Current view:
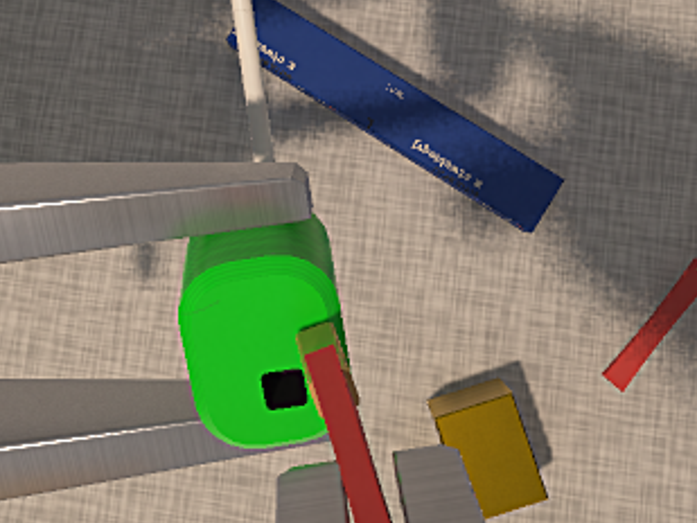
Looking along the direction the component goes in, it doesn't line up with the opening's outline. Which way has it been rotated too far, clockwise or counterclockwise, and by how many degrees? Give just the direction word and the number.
counterclockwise 10
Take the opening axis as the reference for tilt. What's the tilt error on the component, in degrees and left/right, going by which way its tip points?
6° left
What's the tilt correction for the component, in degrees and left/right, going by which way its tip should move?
6° right
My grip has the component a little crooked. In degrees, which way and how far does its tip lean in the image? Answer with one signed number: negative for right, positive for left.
6°
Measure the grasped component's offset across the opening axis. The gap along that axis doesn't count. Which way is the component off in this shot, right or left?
It's off to the right.
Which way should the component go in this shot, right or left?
It should go left.
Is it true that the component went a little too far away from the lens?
No
